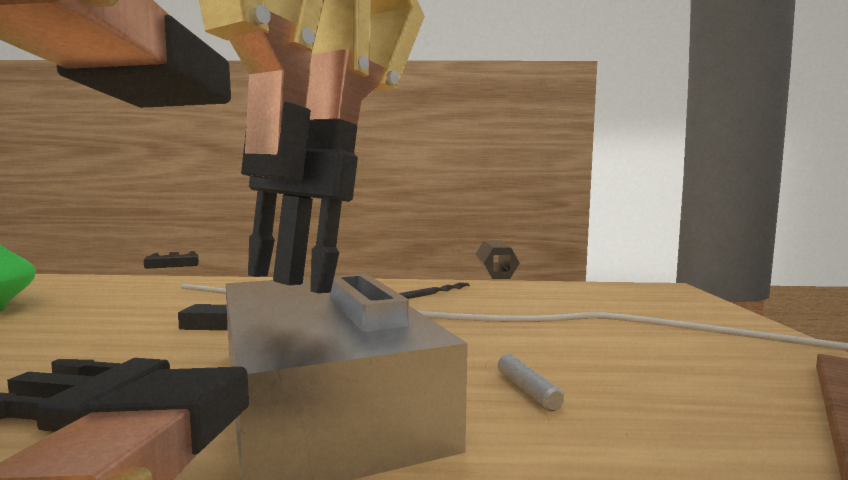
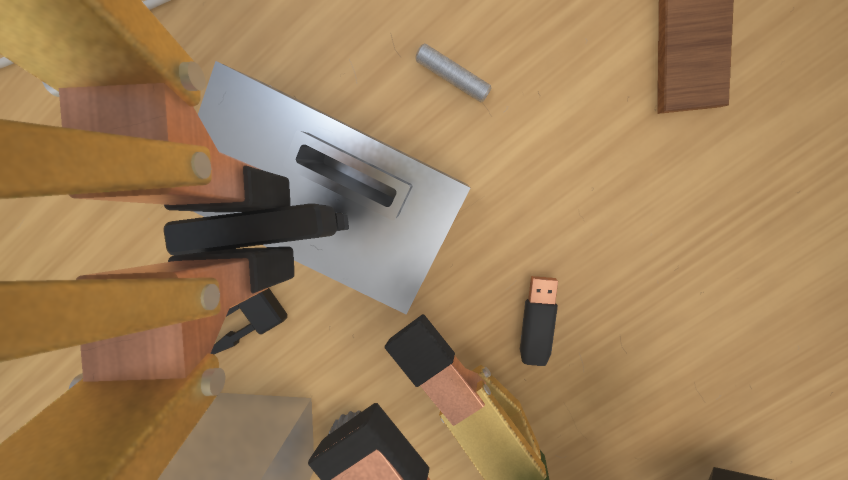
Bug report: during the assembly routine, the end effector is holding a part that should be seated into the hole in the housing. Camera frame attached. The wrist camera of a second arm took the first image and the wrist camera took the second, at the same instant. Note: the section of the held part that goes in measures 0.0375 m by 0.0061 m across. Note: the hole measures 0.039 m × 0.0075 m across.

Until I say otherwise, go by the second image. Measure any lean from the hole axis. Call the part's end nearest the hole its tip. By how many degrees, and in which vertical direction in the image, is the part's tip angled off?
7.5° down
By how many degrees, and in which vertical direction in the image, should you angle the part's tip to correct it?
7.5° up
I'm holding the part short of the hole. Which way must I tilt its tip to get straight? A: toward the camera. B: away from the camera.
A
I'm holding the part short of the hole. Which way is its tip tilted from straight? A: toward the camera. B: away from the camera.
B
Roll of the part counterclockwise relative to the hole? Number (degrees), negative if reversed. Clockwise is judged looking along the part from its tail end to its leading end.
33.6
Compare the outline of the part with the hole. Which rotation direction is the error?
Counterclockwise
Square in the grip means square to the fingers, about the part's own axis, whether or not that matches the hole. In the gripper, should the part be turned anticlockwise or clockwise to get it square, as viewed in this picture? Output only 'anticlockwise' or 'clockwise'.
clockwise
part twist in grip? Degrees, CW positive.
-4.8°
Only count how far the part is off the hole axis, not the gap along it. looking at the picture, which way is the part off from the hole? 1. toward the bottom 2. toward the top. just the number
1
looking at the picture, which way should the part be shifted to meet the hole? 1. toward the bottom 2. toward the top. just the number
2
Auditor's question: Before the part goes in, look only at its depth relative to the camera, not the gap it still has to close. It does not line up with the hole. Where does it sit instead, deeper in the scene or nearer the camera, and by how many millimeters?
Deeper in the scene, 21 mm
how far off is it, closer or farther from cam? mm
farther, 21 mm
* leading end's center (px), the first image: (287, 283)
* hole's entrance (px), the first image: (364, 286)
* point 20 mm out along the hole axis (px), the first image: (364, 227)
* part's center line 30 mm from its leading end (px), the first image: (298, 192)
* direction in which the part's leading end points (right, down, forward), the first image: [-0.13, 0.99, 0.05]
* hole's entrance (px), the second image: (346, 176)
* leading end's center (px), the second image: (303, 227)
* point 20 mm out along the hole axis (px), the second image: (327, 177)
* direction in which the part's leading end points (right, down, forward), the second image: [0.02, -0.04, 1.00]
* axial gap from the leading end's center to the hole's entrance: 2 mm
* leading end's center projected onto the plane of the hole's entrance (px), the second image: (305, 226)
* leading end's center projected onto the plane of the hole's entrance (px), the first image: (287, 288)
